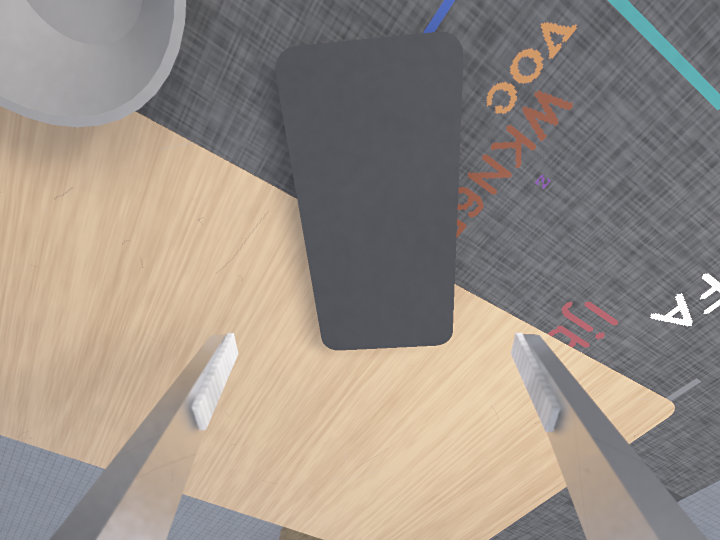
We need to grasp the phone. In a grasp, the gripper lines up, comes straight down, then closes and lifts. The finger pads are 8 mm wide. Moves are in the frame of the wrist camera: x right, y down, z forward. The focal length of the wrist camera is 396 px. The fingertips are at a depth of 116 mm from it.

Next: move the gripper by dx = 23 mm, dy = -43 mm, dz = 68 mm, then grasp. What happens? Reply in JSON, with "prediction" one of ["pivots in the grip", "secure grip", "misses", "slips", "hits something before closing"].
{"prediction": "hits something before closing"}
